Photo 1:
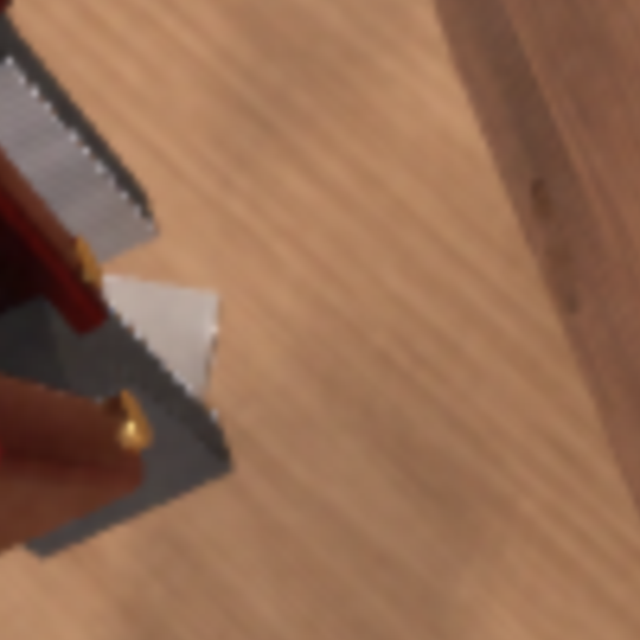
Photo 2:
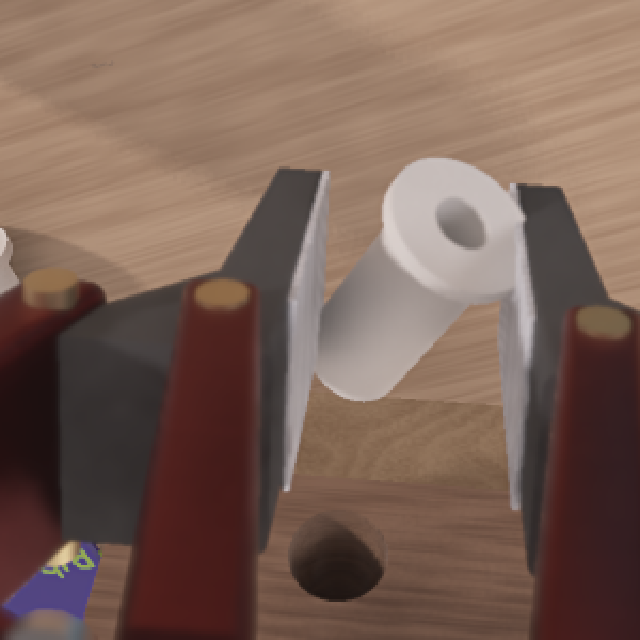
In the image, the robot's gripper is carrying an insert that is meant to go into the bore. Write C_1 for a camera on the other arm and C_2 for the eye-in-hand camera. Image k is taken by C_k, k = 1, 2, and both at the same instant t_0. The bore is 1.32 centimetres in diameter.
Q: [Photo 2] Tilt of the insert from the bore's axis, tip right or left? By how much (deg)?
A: 23.2° left

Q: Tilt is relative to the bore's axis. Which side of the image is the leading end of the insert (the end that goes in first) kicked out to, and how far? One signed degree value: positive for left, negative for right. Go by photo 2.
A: 23.2°

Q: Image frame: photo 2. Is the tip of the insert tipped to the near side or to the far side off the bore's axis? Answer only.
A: Far side

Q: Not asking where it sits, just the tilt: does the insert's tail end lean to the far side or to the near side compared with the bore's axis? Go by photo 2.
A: Near side

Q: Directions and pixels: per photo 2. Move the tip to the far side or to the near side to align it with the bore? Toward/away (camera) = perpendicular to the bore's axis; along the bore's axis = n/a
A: Near side

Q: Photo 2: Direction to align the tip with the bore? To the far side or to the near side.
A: Near side
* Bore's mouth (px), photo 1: (555, 246)
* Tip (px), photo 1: (210, 360)
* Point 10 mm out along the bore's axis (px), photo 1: (452, 276)
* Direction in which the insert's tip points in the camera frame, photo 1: [0.98, 0.16, 0.09]
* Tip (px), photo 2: (353, 352)
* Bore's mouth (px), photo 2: (338, 554)
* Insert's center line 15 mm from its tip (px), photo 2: (408, 287)
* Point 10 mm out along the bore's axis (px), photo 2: (339, 504)
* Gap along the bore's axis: 3.33 cm
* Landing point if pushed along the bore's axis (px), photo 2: (348, 529)
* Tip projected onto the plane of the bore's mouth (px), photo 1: (552, 260)

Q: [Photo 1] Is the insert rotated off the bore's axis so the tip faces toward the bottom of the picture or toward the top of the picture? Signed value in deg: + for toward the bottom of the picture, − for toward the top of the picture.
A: +25.8

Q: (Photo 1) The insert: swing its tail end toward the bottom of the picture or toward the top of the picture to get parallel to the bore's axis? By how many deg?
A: 25.8° down
